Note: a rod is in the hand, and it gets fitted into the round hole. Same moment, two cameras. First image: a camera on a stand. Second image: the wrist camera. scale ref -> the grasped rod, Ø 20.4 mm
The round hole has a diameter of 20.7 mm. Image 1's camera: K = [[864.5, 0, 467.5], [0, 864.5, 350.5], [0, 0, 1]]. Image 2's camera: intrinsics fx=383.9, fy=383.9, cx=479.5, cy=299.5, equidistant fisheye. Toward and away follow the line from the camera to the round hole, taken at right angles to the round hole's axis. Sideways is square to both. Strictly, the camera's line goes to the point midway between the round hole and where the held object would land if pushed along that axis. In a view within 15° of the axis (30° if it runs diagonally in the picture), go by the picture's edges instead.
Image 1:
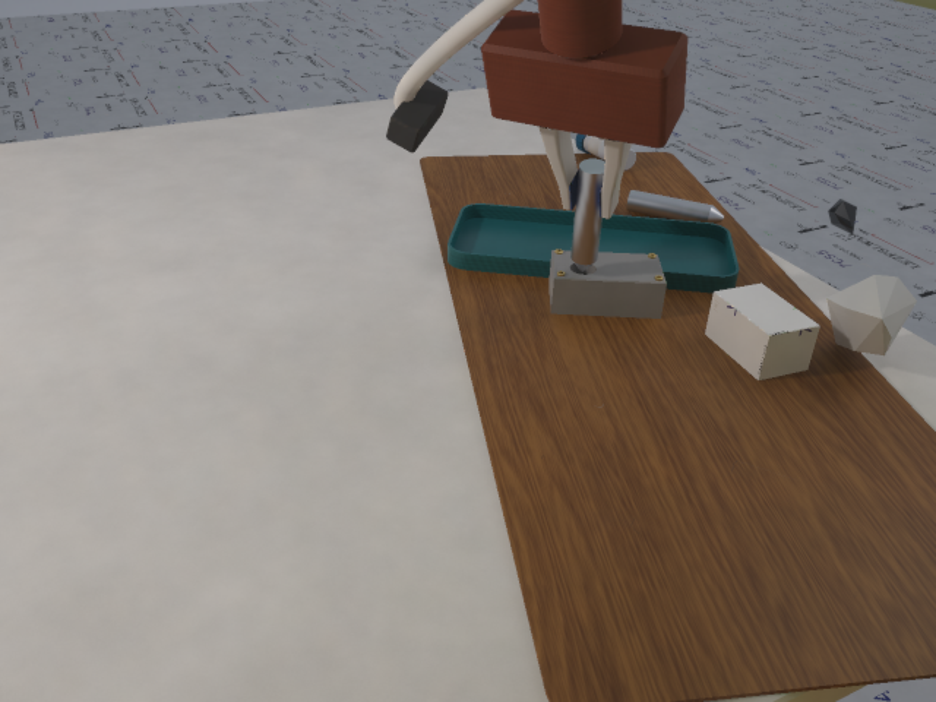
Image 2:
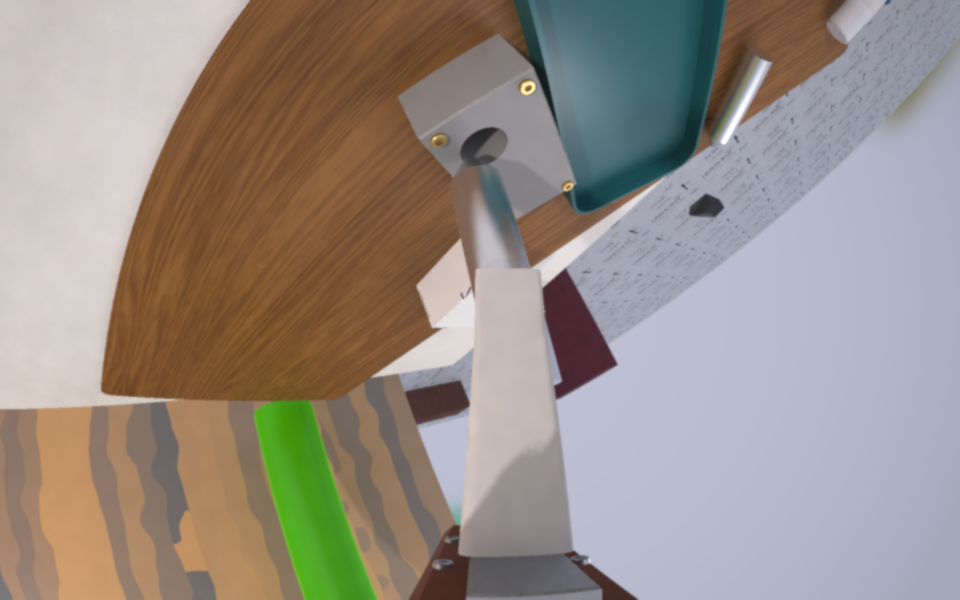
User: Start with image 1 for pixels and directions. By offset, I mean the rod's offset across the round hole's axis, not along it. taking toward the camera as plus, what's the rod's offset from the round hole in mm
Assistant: +7.6 mm

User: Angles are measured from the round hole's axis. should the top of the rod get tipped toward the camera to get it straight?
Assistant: no

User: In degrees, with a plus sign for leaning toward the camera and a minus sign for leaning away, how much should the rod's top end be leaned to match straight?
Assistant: -10.8°
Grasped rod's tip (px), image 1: (582, 269)
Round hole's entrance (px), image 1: (583, 268)
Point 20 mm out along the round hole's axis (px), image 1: (585, 244)
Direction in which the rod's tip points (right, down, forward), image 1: [0.00, 0.73, 0.69]
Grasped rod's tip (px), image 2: (469, 160)
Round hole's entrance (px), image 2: (484, 147)
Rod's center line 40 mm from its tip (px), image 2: (492, 245)
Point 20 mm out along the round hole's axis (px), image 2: (505, 180)
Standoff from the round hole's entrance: 2.7 mm
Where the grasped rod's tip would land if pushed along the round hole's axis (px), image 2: (467, 155)
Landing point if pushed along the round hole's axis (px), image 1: (582, 272)

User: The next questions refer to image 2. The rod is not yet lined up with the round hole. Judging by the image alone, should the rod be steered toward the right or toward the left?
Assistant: Toward the right

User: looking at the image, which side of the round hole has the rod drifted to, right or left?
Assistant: left
